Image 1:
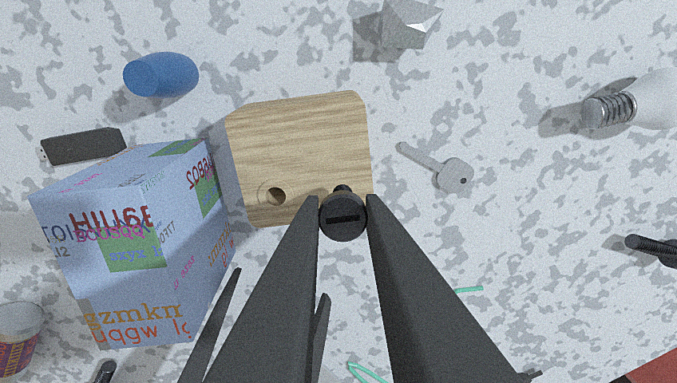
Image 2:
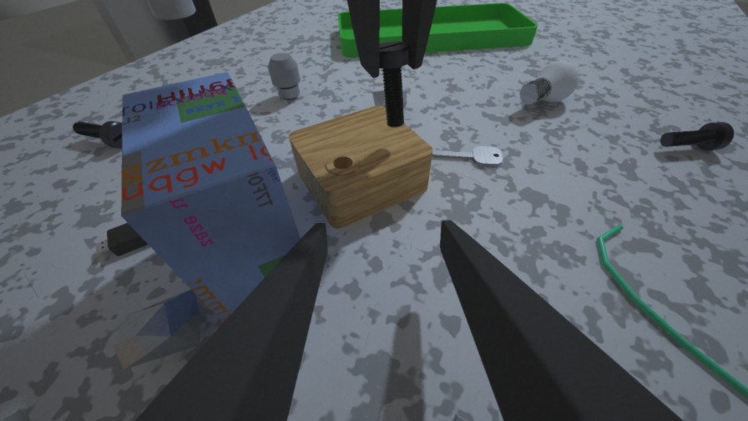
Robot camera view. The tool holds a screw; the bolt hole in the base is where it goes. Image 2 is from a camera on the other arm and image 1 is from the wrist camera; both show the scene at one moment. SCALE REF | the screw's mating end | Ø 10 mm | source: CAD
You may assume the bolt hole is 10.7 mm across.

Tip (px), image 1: (342, 193)
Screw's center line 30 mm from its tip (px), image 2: (391, 66)
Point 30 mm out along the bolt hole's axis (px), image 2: (336, 112)
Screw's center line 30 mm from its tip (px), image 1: (342, 212)
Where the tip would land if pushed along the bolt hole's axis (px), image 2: (395, 141)
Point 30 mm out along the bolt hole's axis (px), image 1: (265, 223)
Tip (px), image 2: (395, 123)
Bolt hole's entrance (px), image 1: (275, 196)
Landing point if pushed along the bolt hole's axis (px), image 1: (341, 185)

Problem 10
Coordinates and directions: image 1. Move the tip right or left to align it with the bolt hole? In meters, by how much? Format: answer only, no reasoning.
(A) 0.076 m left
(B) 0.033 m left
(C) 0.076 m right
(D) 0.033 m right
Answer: B

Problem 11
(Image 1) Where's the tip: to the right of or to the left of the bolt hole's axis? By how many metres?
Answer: Right, 0.033 m
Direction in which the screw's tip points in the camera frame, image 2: [0.10, 0.74, 0.67]

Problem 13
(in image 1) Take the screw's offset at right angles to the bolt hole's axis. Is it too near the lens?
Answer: Yes

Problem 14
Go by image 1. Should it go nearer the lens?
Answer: No
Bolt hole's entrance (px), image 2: (342, 162)

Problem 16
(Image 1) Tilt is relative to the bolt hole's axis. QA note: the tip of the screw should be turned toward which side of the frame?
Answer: Left

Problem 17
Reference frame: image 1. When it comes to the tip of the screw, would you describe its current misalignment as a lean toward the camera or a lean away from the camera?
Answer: Away

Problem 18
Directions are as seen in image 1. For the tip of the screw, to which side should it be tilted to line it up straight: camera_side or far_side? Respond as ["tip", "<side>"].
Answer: ["tip", "camera_side"]

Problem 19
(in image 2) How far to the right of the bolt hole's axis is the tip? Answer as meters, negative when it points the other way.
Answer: 0.030

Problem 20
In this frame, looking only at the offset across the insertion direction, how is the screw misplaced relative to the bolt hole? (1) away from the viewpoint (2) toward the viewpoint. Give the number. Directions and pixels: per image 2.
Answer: 1

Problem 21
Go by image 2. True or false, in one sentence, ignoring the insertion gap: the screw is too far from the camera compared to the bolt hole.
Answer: True, it is too far from the camera.
